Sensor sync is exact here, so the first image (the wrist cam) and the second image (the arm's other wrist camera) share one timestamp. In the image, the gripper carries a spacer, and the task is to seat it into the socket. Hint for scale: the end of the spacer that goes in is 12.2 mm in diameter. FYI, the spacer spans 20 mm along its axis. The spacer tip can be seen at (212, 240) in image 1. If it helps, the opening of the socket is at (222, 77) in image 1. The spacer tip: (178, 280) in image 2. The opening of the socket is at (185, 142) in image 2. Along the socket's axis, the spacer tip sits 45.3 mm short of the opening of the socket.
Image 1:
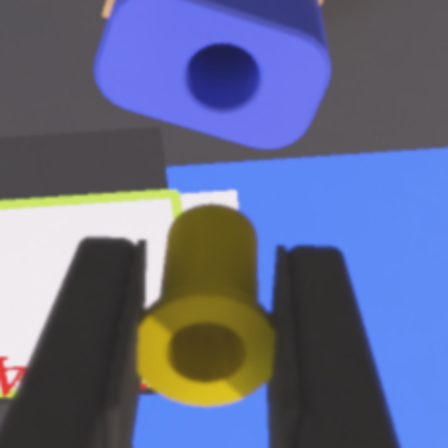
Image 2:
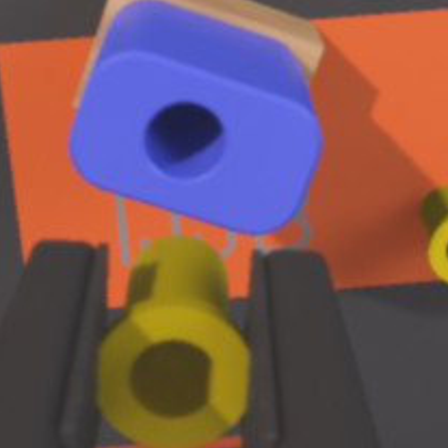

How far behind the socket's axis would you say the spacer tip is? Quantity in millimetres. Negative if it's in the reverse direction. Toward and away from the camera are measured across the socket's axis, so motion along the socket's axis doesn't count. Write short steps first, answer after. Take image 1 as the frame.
Image 1: leading end at (212, 240), socket at (222, 77)
Image 2: leading end at (178, 280), socket at (185, 142)
Let g be the gap along the axis, d the offset away from image 1's camera, and s the offset to the right in image 1
s ≈ -0.2 mm
In image 1 it looks 21.7 mm out along the axis: 0.48 g + 0.88 d = 21.7
In image 2 it looks 16.7 mm out along the axis: 0.37 g - 0.93 d = 16.7
Solving: g = 45.2 mm, d = 0.0 mm
Final answer: 0.0
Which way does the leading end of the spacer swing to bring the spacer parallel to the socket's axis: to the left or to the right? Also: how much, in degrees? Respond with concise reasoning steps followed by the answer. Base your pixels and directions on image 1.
Leading end at (212, 240)
10 mm back along its center line: (209, 293)
If it were straight, that would be at (209, 293)
The difference has a component of 0.0 px to the left
At about 8.14 px/mm, that's 0.0 / 8.14 = 0.0 mm
Its back end leans asin(0.0 / 10) = 0° that way
Final answer: 0°
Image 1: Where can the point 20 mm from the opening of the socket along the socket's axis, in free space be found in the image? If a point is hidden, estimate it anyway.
(219, 137)
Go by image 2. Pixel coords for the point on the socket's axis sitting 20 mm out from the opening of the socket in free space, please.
(182, 193)
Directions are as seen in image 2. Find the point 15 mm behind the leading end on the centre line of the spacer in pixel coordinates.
(174, 352)
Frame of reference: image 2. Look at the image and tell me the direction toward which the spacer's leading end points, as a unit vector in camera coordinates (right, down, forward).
[-0.03, -0.21, 0.98]
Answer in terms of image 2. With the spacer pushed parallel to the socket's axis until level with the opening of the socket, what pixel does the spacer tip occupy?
(186, 142)
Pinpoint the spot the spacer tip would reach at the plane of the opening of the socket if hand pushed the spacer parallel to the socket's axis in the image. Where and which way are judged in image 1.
(221, 77)
